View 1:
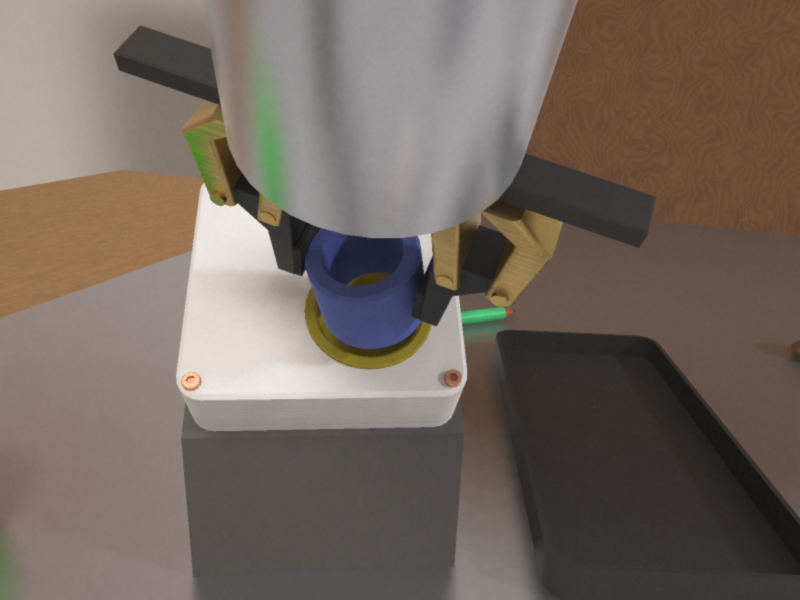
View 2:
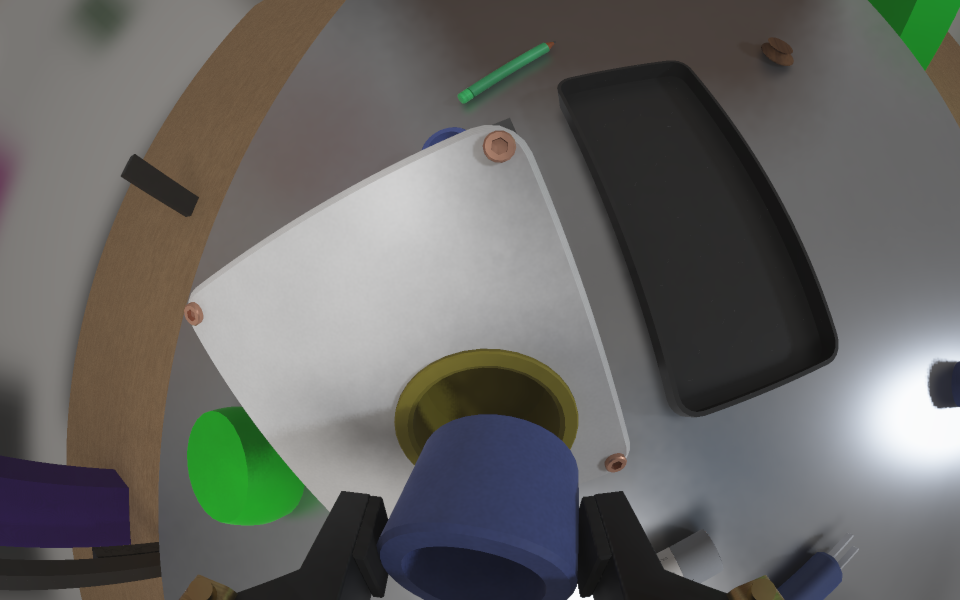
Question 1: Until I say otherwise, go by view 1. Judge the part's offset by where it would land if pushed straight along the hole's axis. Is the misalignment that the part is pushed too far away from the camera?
No
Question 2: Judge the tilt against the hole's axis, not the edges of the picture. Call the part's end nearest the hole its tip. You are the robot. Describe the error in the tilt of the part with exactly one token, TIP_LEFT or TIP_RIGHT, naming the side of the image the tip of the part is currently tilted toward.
TIP_RIGHT
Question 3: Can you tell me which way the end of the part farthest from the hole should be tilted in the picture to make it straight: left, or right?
Right
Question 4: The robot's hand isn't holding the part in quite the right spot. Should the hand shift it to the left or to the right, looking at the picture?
It should shift it to the left.
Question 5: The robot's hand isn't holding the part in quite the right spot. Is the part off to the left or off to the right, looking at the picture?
It's off to the right.
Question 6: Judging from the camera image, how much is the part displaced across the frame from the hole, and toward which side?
1.4 mm toward the right
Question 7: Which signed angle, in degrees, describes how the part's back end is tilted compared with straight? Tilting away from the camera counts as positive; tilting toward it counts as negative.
+2°
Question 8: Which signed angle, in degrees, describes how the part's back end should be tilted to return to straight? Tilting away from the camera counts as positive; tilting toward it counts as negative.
-2°
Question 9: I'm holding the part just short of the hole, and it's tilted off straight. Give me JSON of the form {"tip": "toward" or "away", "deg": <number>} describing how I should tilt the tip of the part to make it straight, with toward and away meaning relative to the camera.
{"tip": "away", "deg": 2}
